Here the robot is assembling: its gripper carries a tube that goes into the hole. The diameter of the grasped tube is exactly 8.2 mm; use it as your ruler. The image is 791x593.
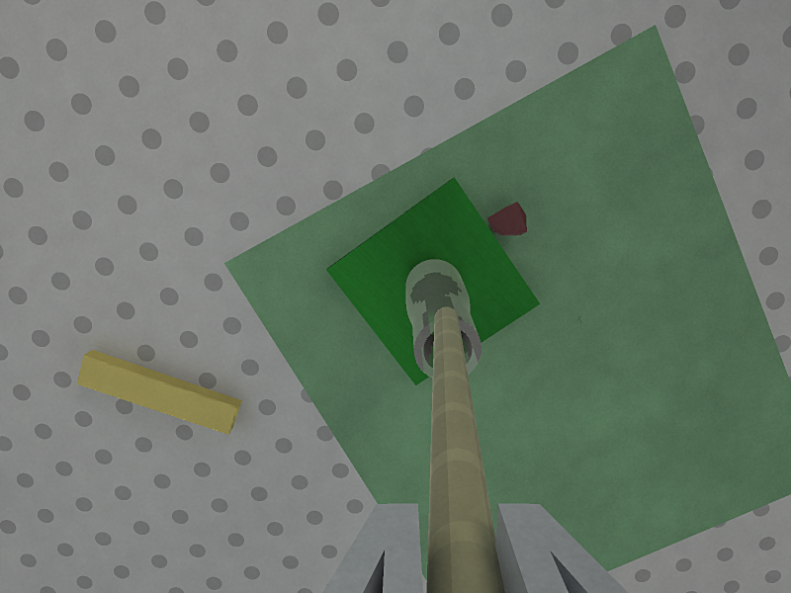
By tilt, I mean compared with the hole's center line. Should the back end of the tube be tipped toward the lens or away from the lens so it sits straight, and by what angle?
Away from the lens, 6°

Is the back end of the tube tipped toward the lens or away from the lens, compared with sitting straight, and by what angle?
Toward the lens, 6°

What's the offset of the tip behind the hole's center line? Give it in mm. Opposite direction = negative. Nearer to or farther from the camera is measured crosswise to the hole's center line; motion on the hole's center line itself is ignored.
-12

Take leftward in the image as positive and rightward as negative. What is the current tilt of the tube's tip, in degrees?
-2°
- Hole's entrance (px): (447, 350)
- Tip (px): (446, 318)
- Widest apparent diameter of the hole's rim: 49 px
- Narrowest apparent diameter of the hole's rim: 45 px
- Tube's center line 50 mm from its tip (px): (449, 359)
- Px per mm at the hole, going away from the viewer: 2.6

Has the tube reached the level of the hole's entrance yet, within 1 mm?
Yes
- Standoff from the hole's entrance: 1 mm
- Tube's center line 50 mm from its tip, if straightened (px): (460, 376)
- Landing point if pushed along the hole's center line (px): (446, 317)
